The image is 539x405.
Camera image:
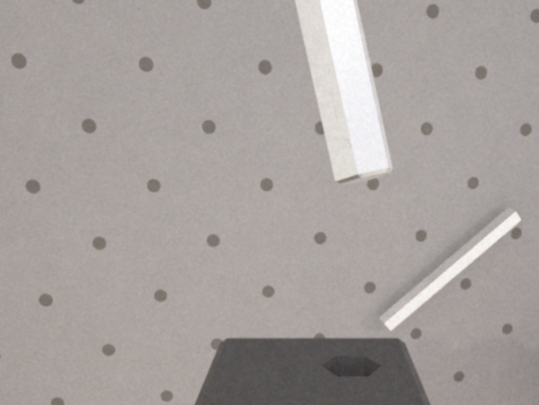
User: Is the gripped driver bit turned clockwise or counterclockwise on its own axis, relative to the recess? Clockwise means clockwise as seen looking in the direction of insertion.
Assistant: Counterclockwise

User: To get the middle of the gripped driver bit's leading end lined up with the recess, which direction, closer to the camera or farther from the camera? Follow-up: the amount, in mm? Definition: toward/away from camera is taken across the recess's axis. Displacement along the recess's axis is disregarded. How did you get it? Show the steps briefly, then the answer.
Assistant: Tip at (365, 178), recess at (351, 365)
Gap along the axis ≈ 25.8 mm
Pushed straight in, it lands at (360, 372)
Its miss has a component of 6.0 px closer to the camera
Scale that way ≈ 2.84 px/mm
Offset = 6.0 / 2.84 = 2.1 mm
Answer: Farther, 2.1 mm

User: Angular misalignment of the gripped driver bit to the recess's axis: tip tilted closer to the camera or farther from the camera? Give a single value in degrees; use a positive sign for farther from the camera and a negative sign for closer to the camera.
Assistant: -10

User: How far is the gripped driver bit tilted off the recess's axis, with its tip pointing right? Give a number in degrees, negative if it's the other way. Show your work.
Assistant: Tip at (365, 178)
10 mm back along its center line: (347, 97)
If it were straight, that would be at (367, 93)
The difference has a component of 19.8 px left
At about 8.32 px/mm, that's 19.8 / 8.32 = 2.4 mm
Its back end leans asin(2.4 / 10) = 14° that way, so its tip points right
Answer: 14

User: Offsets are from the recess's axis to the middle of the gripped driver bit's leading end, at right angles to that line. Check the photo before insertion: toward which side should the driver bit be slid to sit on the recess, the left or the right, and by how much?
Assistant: The left, 1.3 mm

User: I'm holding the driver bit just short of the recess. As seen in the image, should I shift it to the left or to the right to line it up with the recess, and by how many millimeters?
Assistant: To the left, 1.3 mm

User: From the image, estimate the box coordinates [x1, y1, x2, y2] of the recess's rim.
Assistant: [322, 355, 380, 376]

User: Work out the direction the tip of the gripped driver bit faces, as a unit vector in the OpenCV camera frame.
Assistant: [0.22, 0.97, 0.10]

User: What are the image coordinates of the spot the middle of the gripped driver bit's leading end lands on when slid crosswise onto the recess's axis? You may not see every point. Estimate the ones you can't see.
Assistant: (355, 177)

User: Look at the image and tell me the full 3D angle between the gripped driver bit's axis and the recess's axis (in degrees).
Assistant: 17 degrees
